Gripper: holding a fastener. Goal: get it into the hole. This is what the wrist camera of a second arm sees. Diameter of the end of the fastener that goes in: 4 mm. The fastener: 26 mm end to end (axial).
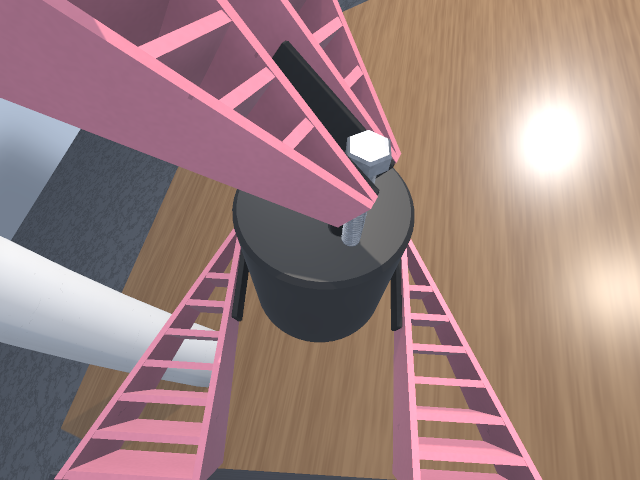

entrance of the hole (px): [340, 226]
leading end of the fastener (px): [350, 238]
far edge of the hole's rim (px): [341, 218]
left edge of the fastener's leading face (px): [341, 237]
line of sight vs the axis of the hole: 33 deg
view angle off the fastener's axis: 31 deg
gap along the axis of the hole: 0.3 mm
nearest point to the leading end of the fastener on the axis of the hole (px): [340, 225]
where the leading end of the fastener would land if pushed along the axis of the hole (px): [350, 239]
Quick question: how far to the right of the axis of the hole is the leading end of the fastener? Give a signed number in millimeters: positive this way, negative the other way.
2.6
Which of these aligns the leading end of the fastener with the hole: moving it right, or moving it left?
left
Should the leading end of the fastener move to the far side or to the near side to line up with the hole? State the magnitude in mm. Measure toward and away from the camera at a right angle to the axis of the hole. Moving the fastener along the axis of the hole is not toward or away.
far side, 2.7 mm
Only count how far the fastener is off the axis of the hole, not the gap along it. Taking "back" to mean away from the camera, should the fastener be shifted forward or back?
back
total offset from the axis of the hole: 3.7 mm
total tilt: 0 deg
